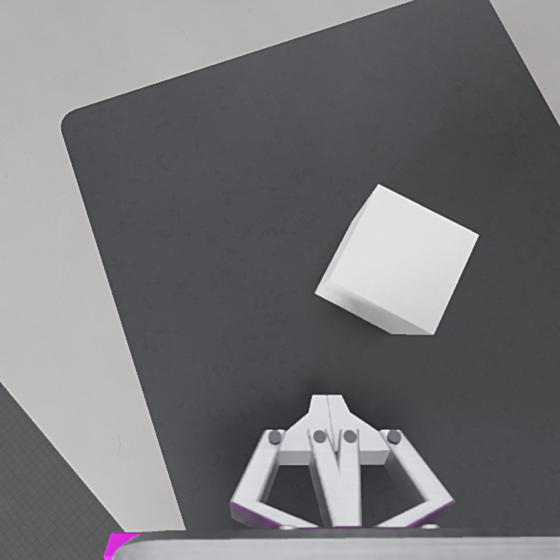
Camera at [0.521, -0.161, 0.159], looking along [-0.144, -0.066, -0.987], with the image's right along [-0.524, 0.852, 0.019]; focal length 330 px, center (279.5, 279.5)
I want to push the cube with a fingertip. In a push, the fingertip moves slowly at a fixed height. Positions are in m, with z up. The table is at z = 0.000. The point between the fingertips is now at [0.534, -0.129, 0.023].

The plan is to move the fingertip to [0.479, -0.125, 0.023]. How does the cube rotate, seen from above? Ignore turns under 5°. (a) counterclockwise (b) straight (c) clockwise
a

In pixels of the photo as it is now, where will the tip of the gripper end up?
[400, 291]

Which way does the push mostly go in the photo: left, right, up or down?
up

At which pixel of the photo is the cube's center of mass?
[386, 267]

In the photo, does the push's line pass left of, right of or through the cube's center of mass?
Right of it
